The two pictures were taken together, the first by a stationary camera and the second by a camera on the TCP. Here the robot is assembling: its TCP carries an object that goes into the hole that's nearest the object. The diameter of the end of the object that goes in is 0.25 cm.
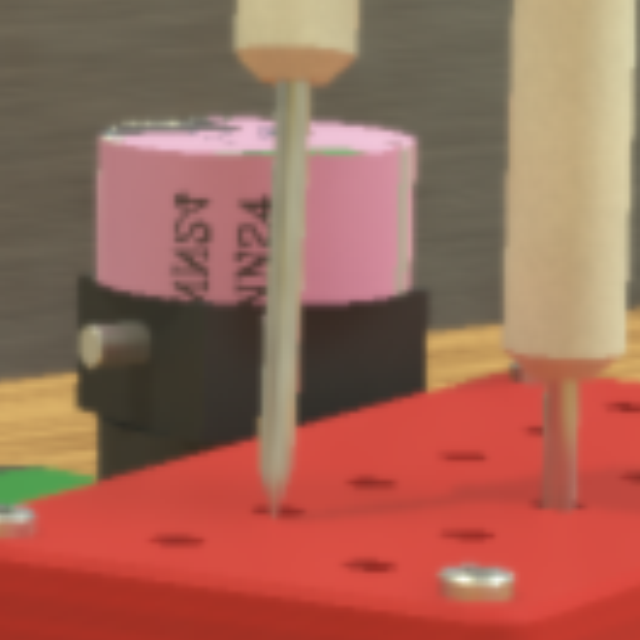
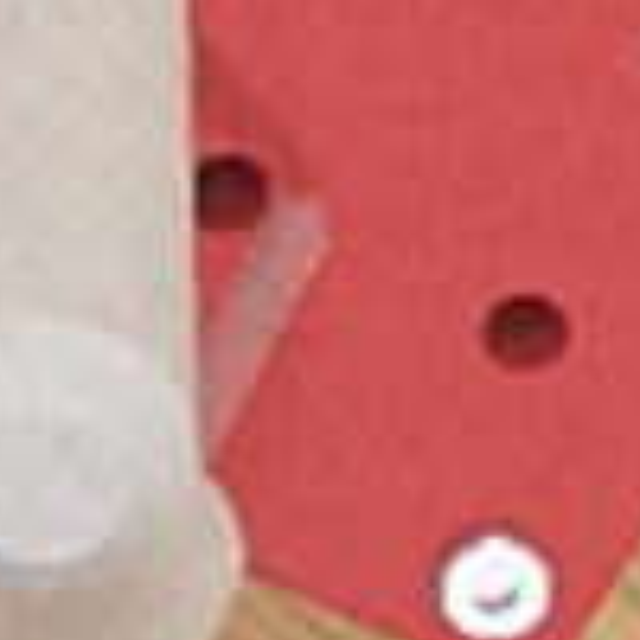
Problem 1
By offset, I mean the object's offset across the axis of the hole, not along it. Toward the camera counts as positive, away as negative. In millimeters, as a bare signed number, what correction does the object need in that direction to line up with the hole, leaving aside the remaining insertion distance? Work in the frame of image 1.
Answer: -3.9
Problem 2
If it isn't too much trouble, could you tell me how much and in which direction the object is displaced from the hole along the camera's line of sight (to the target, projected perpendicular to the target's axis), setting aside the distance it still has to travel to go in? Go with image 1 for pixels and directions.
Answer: 3.9 mm toward the camera
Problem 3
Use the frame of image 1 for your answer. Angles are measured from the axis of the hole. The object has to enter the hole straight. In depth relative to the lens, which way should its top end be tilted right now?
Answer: Toward the lens
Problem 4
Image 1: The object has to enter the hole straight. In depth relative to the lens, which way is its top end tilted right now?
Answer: Away from the lens
